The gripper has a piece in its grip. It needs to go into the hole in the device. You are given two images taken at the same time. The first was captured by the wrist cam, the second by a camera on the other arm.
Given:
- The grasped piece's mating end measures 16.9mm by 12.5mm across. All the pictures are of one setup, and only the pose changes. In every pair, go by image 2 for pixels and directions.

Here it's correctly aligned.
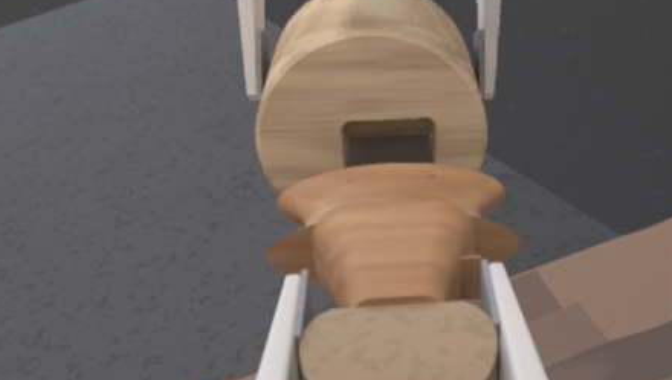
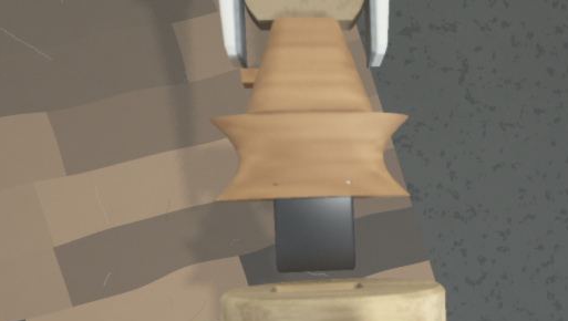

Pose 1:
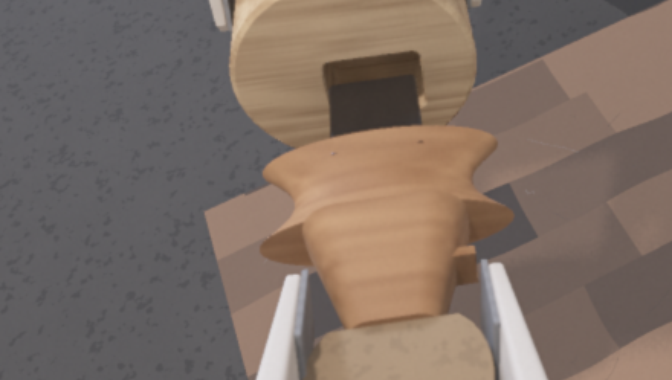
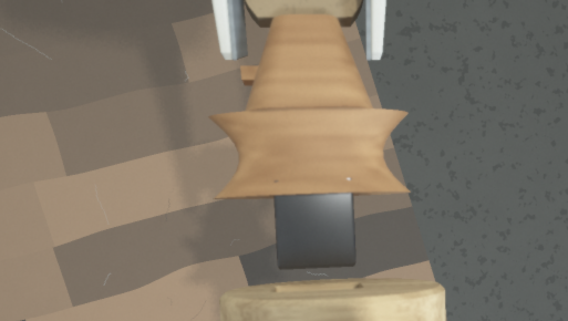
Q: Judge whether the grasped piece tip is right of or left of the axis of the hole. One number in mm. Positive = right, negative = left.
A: 0.2

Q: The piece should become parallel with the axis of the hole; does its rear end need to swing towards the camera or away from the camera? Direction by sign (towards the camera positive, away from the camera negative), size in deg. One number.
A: 0

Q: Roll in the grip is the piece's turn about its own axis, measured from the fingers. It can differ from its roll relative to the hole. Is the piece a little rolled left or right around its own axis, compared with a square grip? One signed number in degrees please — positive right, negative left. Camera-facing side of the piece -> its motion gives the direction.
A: 6
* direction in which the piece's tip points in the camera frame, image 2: [0.04, 1.00, 0.08]

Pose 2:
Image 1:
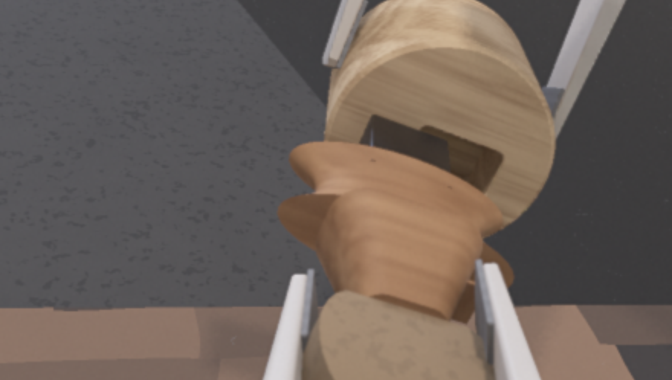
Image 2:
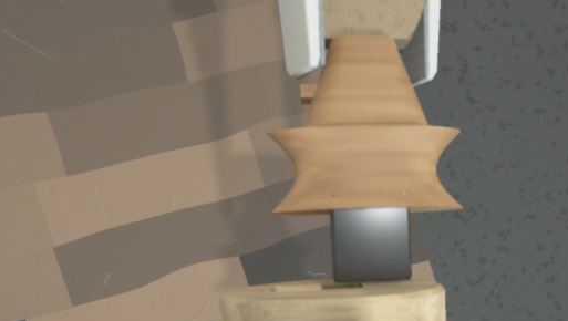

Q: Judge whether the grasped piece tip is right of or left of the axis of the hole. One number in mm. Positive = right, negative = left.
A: 12.1

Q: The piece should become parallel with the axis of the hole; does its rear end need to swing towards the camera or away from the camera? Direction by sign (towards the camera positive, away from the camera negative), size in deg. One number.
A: 4

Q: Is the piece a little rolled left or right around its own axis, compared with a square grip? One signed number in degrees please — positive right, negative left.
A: -24
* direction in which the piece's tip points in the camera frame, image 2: [0.04, 1.00, 0.01]

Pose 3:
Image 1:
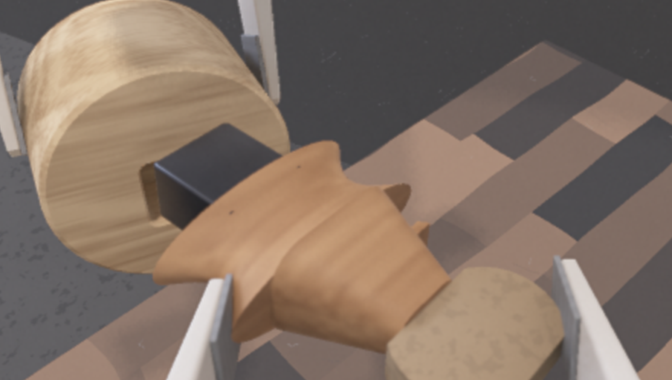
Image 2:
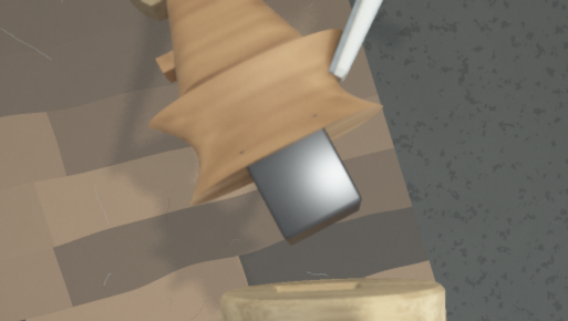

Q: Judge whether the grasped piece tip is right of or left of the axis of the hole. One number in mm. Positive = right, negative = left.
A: 2.2

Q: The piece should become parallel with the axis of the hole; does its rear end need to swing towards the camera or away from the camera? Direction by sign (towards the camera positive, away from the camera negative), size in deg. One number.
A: 8

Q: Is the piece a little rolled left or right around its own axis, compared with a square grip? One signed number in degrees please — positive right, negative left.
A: -9
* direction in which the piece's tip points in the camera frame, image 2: [0.47, 0.88, -0.01]

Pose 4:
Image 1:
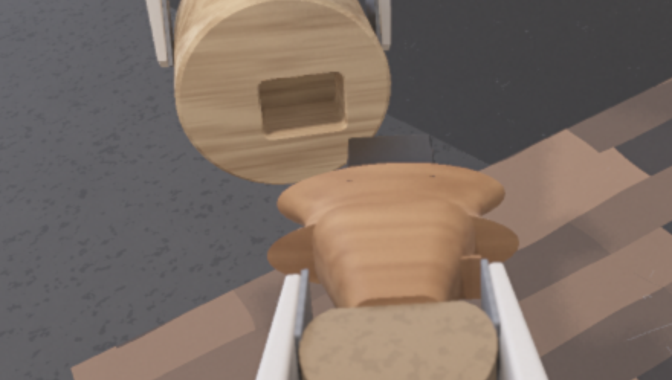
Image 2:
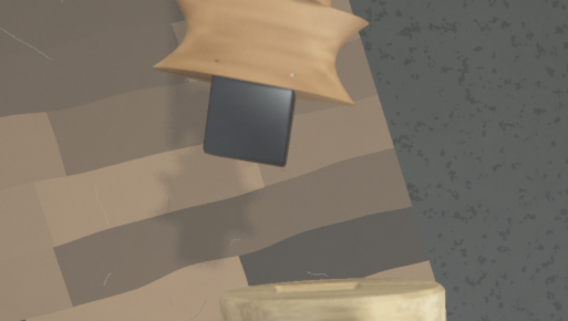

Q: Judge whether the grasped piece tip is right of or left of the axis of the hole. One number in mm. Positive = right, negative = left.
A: -14.2

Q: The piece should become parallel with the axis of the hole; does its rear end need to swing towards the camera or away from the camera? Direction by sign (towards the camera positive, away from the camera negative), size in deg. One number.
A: -5

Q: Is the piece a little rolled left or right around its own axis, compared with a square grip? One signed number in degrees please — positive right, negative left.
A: 0
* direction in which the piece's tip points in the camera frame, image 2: [-0.16, 0.98, 0.13]

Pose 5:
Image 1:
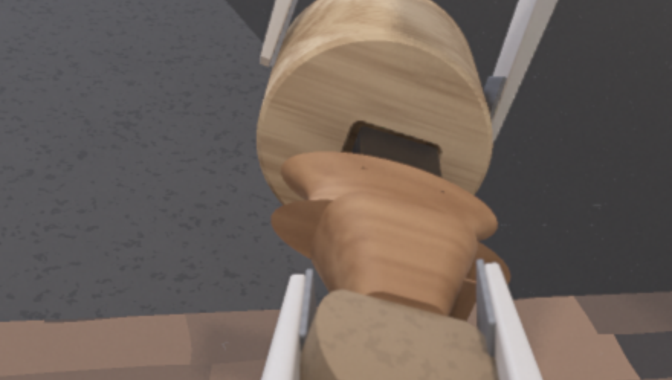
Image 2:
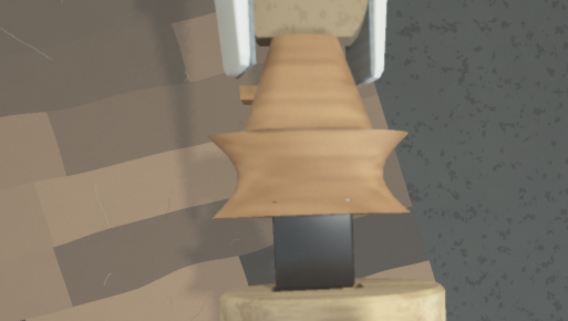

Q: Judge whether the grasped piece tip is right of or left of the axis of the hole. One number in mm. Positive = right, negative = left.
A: -0.3

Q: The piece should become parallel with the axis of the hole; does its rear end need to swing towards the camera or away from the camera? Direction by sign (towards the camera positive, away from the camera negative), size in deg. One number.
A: 0

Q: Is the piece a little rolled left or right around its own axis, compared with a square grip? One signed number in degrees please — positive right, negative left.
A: -22
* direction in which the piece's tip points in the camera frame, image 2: [0.04, 1.00, 0.08]
